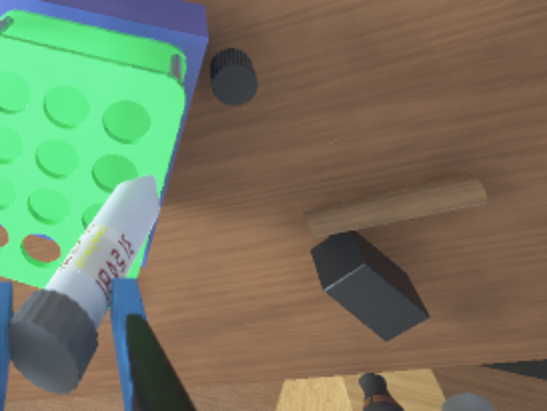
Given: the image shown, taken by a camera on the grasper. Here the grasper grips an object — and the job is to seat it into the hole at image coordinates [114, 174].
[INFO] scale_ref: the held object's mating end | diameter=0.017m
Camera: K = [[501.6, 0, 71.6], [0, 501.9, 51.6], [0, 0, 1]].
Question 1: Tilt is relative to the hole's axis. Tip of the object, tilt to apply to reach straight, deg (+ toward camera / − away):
-3°
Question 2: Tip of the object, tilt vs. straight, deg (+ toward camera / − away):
3°
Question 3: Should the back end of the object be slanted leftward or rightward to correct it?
It should be slanted rightward.
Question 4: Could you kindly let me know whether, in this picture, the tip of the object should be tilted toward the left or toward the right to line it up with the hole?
The tip should be tilted toward the left.
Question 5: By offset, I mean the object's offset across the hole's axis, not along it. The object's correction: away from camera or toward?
Away from the camera.
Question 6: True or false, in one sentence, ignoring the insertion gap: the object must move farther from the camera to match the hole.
True, it must move farther from the camera.
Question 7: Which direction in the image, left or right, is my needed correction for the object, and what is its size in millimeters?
Left, 14.1 mm
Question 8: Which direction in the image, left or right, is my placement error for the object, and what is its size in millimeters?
Right, 14.1 mm
